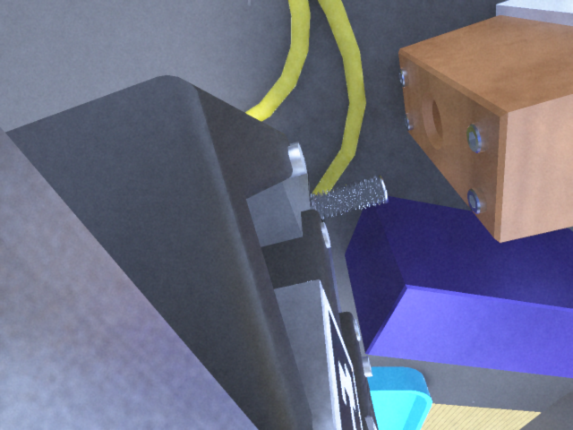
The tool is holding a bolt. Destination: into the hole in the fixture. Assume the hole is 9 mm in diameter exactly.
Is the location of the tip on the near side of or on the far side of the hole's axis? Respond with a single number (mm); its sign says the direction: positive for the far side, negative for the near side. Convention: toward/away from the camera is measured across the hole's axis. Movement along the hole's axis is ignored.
11.7
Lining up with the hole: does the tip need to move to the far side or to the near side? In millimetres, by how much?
near side, 11.7 mm
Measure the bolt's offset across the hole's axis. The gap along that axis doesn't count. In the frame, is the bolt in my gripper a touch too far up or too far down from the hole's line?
down
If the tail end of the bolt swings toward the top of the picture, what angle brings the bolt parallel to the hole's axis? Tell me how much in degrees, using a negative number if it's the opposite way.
0
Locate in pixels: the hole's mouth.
(431, 121)
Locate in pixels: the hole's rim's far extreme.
(426, 124)
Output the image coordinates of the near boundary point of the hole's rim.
(437, 117)
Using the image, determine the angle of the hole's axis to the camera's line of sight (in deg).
74°
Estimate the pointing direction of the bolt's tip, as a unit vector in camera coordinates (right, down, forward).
[0.95, -0.25, -0.17]
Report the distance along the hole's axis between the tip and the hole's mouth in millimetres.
11.8 mm
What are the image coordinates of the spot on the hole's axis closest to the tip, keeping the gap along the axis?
(377, 137)
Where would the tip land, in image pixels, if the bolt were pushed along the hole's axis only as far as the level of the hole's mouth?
(430, 176)
